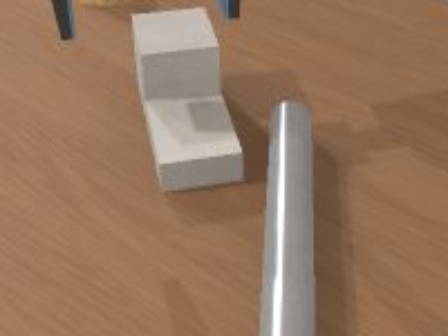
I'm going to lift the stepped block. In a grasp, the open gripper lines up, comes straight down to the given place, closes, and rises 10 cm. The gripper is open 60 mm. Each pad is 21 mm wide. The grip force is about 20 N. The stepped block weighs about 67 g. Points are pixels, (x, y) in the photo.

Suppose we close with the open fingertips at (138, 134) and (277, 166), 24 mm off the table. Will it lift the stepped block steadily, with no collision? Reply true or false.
false
